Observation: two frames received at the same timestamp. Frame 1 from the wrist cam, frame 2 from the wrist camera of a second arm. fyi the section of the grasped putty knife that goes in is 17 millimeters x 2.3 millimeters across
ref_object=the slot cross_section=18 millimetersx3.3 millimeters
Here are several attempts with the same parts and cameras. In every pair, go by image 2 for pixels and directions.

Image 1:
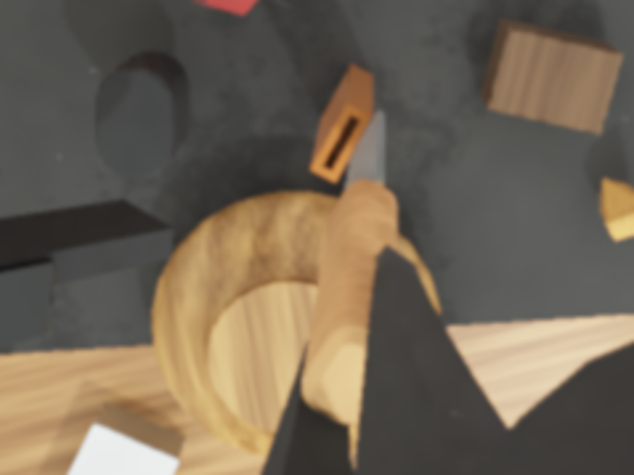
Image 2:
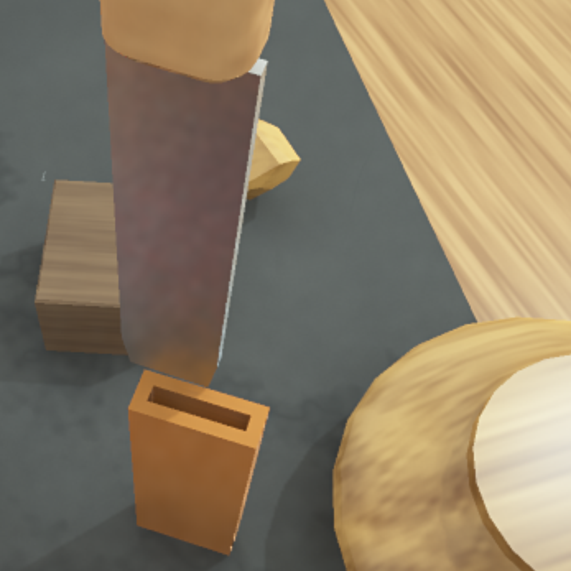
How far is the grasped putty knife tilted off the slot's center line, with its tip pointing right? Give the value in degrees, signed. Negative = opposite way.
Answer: -0.8
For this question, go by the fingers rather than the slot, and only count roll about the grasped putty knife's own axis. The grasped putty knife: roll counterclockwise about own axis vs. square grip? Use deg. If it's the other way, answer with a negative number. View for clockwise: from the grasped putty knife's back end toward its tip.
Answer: 7.8
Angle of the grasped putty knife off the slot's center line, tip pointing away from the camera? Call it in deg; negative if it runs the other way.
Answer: 0.6
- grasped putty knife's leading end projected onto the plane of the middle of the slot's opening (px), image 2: (170, 372)

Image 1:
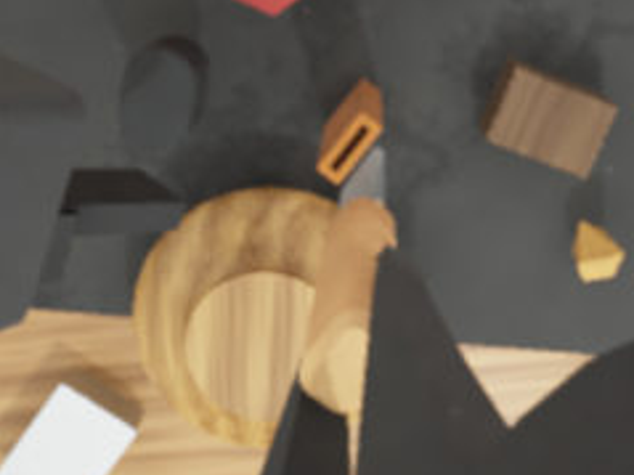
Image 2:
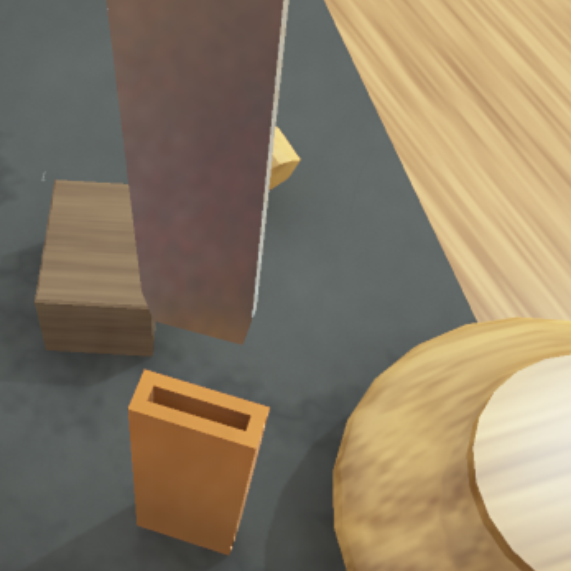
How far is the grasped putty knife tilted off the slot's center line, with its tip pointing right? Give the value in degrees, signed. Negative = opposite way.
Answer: 2.8
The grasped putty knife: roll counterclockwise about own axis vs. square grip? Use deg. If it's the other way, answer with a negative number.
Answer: 0.1
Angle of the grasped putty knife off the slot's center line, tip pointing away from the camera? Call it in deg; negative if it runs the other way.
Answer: 1.5
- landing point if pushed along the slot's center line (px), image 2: (194, 387)
